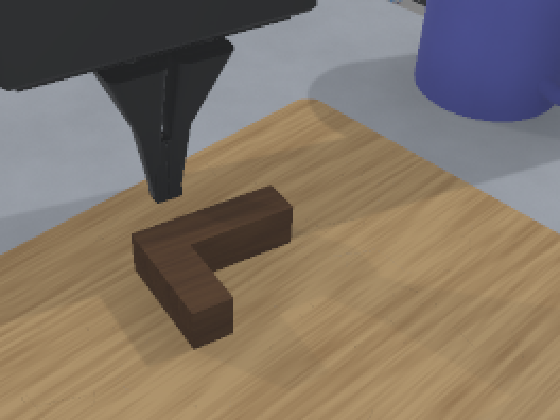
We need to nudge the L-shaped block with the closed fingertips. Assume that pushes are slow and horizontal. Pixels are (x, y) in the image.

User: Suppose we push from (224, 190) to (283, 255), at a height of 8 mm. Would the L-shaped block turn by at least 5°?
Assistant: Yes.
